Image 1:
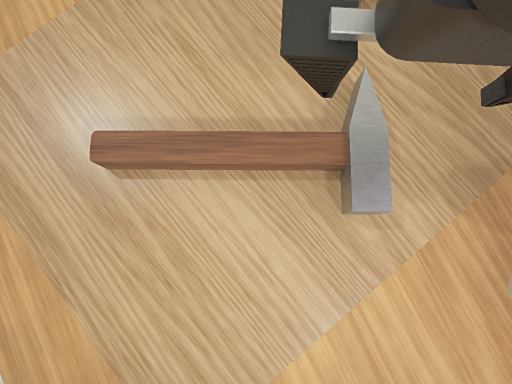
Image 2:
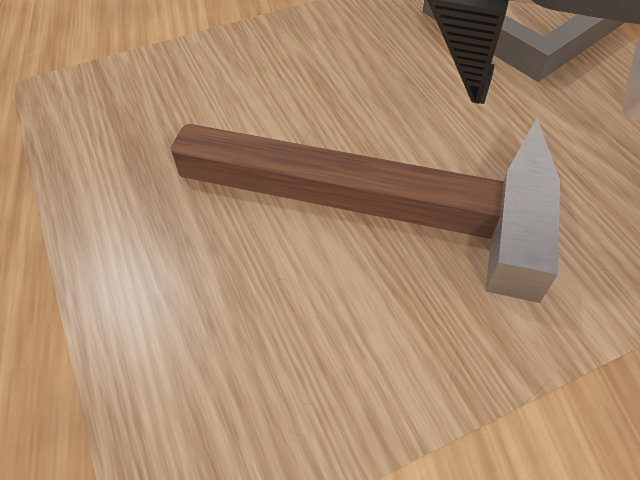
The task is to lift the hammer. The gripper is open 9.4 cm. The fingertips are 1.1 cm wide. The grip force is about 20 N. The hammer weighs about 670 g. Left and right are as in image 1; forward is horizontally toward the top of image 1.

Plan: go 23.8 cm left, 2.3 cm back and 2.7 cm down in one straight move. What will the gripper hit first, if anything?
Nothing
